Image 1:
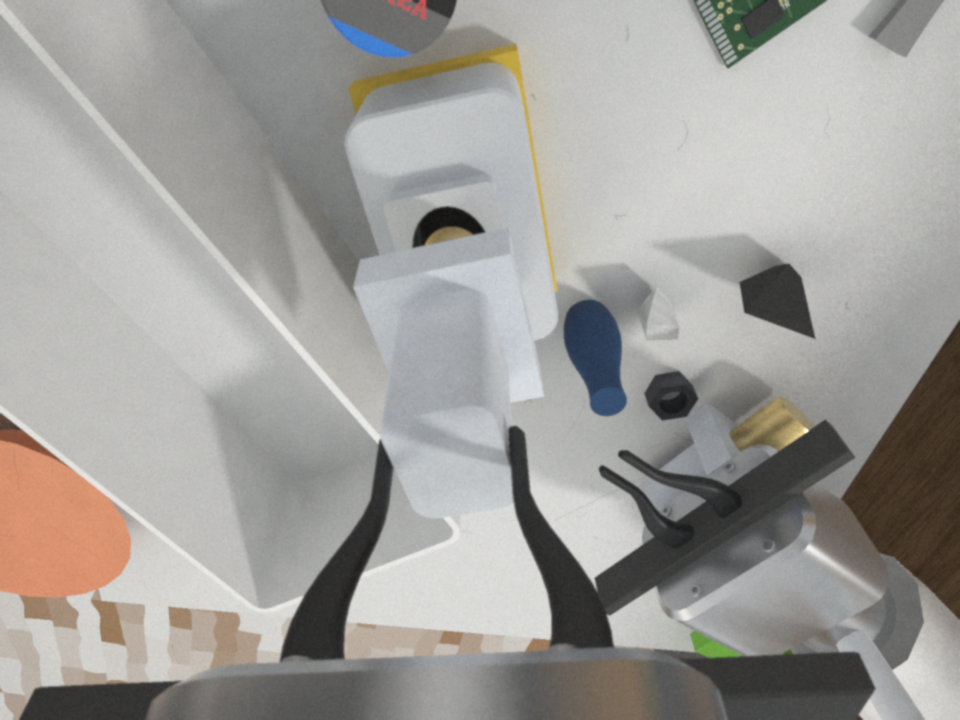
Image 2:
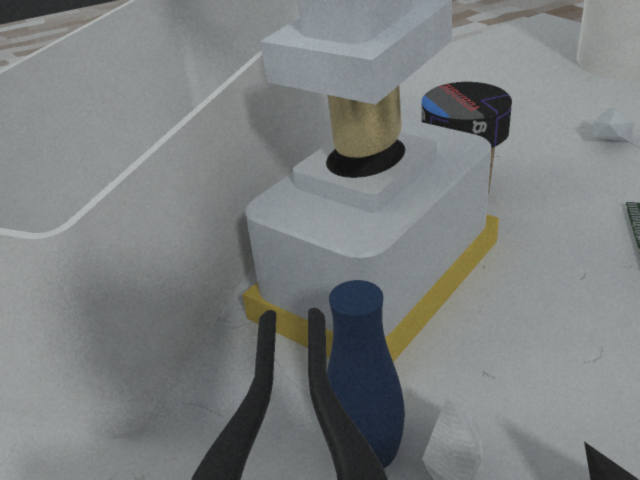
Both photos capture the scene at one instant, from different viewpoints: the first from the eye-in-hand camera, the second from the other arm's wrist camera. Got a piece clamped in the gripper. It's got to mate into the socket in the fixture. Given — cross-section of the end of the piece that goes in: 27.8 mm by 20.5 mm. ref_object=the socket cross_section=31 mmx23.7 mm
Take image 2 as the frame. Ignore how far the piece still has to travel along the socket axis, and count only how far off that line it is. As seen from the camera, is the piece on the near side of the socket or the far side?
near

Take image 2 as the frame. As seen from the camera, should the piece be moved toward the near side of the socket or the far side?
far

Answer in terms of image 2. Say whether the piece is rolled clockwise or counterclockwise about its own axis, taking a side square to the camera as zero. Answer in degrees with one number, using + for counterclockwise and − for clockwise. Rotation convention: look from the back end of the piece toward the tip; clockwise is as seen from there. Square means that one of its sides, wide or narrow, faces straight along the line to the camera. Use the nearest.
-35

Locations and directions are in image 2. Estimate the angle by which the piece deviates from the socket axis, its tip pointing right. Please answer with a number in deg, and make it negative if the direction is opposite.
+2

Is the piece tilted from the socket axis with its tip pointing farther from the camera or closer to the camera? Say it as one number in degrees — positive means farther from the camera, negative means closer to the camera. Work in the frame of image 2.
+3

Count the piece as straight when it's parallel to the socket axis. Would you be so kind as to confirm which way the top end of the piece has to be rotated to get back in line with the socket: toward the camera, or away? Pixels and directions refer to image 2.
Away

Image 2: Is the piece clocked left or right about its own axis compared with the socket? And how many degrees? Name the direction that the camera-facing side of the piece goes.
Right, 1 degree

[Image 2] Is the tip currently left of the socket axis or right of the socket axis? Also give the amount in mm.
Right, 0.9 mm

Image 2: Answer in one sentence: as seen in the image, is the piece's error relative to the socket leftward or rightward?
Its error is rightward.

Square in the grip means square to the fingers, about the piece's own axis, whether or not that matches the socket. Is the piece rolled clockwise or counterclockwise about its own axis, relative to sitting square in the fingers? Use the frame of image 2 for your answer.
Counterclockwise
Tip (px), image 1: (457, 265)
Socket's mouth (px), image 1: (452, 254)
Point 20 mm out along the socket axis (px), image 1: (450, 285)
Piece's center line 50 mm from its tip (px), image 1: (454, 370)
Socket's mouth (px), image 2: (365, 155)
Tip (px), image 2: (367, 137)
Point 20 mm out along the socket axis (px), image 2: (363, 100)
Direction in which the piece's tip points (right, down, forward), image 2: [0.12, 0.78, 0.61]
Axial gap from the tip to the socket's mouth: 7.4 mm
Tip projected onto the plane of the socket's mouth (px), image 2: (368, 157)
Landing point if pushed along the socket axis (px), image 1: (457, 254)

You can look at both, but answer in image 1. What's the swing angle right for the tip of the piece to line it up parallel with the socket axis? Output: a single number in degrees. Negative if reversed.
+1

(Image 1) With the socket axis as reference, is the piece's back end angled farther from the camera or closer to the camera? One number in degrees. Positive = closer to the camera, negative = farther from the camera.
-4

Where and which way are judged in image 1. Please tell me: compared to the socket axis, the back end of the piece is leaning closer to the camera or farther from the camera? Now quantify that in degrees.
Farther, 4 degrees
